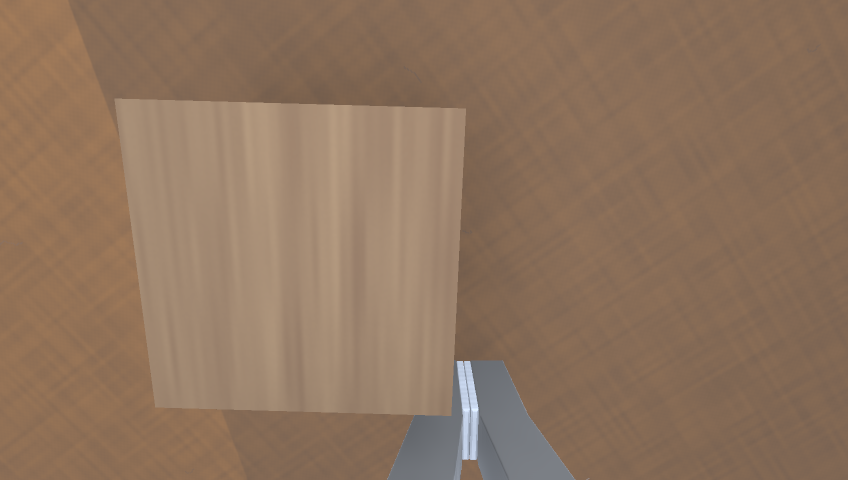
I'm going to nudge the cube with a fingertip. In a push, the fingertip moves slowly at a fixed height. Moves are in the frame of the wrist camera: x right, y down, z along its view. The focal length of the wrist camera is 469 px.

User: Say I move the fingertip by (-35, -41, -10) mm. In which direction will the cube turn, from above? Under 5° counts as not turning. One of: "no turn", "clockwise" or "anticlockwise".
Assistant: no turn
